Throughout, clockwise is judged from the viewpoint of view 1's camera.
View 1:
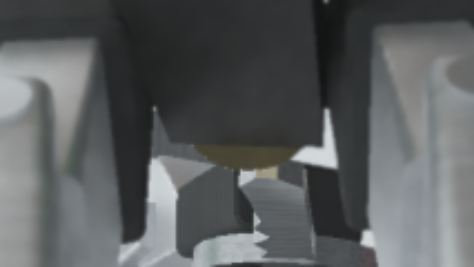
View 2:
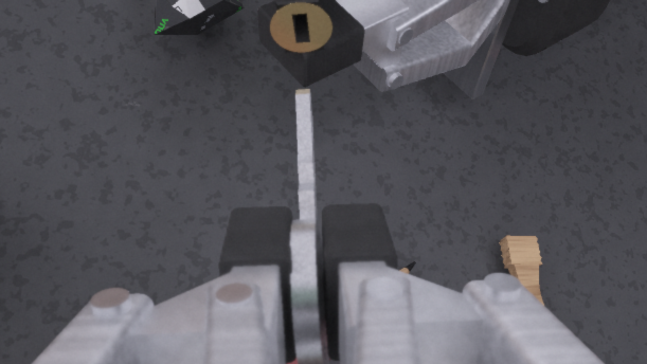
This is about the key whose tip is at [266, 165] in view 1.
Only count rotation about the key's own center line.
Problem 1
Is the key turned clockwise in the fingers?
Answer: yes
